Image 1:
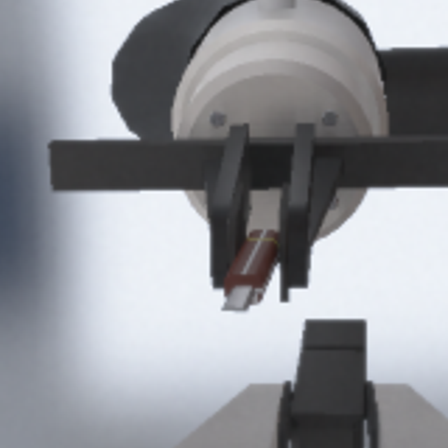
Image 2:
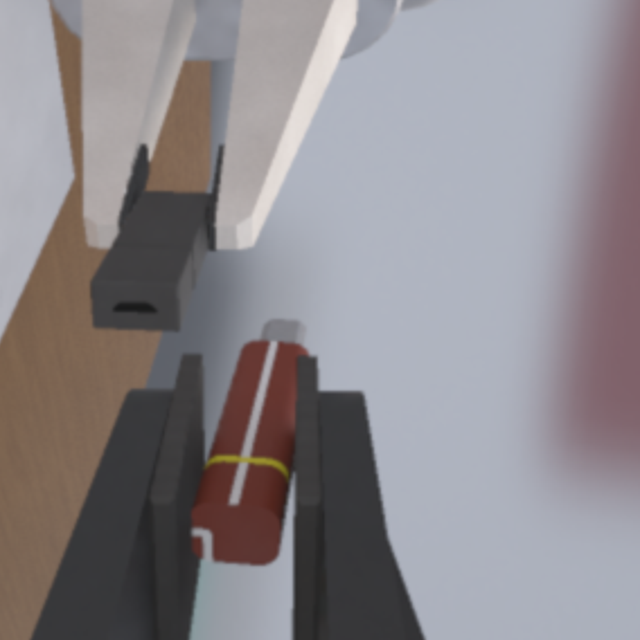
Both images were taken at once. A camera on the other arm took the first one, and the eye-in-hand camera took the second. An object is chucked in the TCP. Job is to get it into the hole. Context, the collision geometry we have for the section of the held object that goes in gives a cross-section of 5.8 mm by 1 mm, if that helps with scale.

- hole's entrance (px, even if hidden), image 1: [336, 336]
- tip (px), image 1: [233, 309]
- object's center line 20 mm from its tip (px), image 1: [250, 274]
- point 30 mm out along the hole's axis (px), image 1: [341, 277]
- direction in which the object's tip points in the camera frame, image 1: [-0.10, 0.18, -0.98]
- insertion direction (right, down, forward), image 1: [-0.05, 0.21, -0.98]
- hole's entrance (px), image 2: [134, 307]
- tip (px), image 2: [285, 322]
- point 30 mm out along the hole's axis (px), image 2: [78, 430]
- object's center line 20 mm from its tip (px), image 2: [264, 410]
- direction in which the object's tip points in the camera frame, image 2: [0.09, -0.38, 0.92]
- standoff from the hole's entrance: 7.1 mm
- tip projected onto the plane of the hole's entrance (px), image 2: [288, 298]
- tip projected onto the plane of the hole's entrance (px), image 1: [229, 324]
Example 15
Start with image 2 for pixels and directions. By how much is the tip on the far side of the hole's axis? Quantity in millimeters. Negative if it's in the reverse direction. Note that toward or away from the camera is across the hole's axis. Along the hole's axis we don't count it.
-8.1
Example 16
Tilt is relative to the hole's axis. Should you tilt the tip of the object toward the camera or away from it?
away
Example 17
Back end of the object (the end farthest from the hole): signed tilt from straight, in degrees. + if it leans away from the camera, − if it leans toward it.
2°
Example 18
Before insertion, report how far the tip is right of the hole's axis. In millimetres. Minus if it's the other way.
20.4
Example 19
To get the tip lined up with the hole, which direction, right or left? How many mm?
20.4 mm left
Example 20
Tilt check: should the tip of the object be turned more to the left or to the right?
left
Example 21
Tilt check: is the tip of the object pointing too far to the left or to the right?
right
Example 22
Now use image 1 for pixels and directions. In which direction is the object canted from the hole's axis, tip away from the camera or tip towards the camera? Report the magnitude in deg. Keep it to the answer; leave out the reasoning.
1 degree towards
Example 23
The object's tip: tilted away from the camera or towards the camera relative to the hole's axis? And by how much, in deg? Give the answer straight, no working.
1 degree towards
